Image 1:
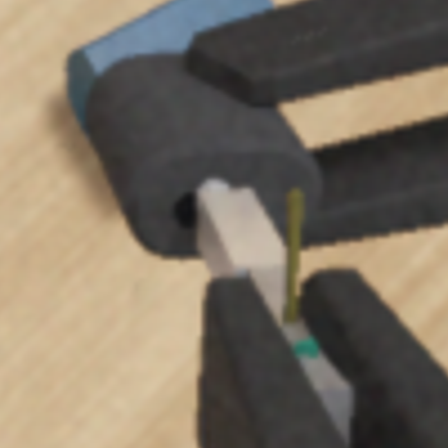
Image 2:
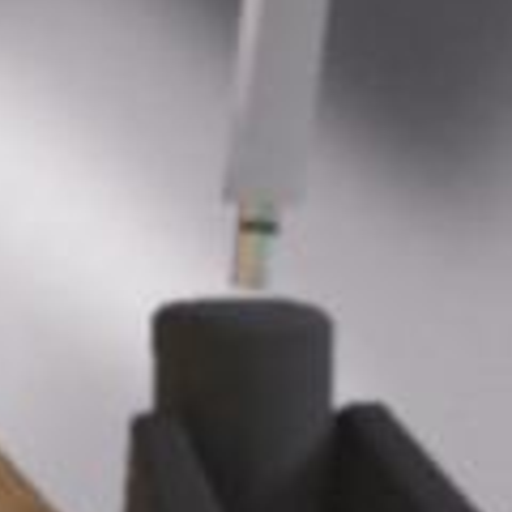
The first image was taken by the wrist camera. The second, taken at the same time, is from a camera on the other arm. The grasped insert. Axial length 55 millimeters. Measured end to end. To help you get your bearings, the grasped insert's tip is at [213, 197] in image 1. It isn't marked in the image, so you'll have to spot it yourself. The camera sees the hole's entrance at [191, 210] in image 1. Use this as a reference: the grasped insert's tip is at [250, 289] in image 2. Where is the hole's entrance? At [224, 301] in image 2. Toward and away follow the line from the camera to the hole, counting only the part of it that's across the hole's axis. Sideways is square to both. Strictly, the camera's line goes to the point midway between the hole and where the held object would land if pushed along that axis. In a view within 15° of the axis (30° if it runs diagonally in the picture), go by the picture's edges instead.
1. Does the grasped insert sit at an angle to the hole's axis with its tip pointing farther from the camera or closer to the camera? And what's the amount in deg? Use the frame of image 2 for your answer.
7 deg closer
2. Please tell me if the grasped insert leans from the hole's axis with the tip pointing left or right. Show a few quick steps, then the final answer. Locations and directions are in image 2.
Tip at [250, 289]
20 mm back along its center line: [280, 42]
If it were straight, that would be at [252, 39]
The difference has a component of 28.3 px right
At about 12.69 px/mm, that's 28.3 / 12.69 = 2.2 mm
Its back end leans asin(2.2 / 20) = 6° that way, so its tip points left
Final answer: left
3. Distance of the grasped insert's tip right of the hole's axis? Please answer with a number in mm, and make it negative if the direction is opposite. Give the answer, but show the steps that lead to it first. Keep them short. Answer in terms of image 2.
Tip at [250, 289], hole at [224, 301]
Gap along the axis ≈ 1.1 mm
Pushed straight in, it lands at [250, 302]
Its miss has a component of 26.7 px right
Scale that way ≈ 12.25 px/mm
Offset = 26.7 / 12.25 = 2.2 mm
Final answer: +2.2
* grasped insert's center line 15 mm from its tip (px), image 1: [237, 245]
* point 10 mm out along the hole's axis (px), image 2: [224, 180]
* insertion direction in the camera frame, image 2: [0.04, 0.98, 0.20]
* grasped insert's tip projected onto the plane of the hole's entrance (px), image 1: [210, 192]
